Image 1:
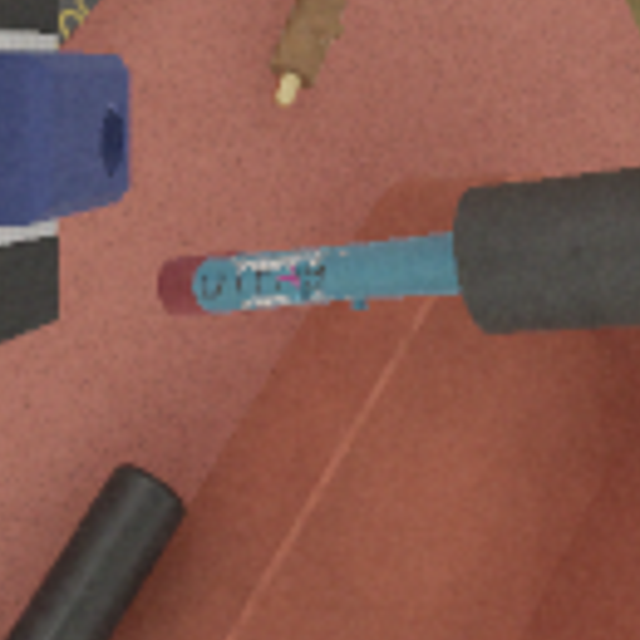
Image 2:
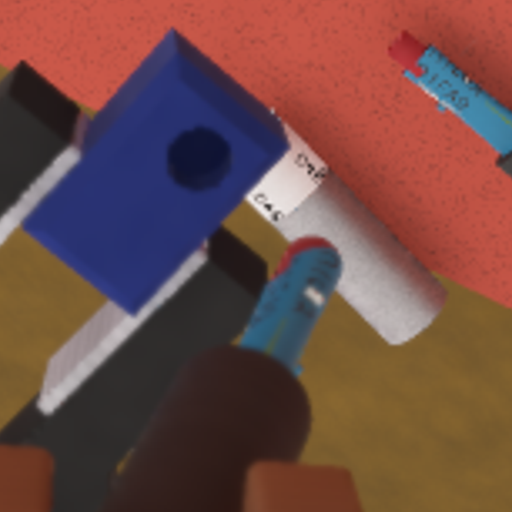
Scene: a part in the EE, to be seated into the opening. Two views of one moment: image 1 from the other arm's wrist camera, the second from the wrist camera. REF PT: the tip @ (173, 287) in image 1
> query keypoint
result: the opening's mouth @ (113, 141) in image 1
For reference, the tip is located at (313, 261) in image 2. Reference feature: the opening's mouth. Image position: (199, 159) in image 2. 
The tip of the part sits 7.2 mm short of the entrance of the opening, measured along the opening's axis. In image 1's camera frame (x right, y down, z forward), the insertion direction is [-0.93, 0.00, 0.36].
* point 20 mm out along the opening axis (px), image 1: (281, 145)
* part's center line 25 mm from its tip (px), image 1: (370, 270)
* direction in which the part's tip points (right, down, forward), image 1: [-0.79, 0.16, 0.60]
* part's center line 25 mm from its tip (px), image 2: (266, 355)
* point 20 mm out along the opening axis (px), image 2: (209, 209)
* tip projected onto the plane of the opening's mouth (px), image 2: (306, 242)
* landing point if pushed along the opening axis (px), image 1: (115, 284)
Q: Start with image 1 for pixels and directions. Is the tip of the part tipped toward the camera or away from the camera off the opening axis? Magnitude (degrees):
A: 17° away
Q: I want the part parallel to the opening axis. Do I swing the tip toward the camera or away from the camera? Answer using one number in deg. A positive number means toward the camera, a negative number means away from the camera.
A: 17
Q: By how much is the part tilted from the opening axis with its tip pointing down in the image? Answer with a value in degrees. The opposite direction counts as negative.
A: 8
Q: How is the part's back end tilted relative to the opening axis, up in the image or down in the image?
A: up
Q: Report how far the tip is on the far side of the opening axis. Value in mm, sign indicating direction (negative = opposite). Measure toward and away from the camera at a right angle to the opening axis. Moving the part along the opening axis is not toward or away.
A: 2
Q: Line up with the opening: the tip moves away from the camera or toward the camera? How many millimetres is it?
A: 2 mm toward
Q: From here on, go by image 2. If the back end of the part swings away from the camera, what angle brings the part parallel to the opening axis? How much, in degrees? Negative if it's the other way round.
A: -1
